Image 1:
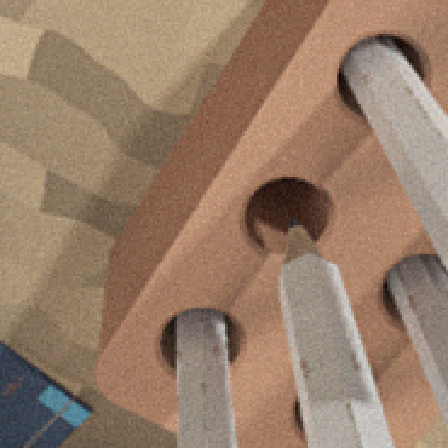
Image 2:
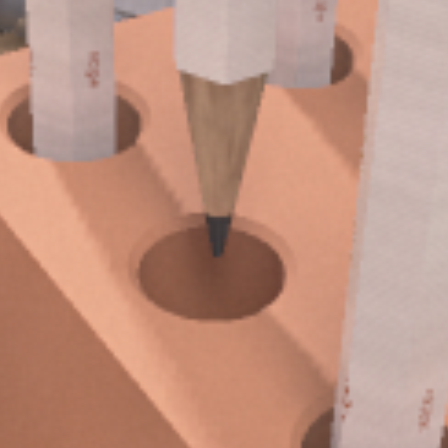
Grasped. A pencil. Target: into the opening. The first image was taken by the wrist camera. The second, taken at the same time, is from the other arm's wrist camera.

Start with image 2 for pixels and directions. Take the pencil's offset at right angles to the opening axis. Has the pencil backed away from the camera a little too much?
Yes
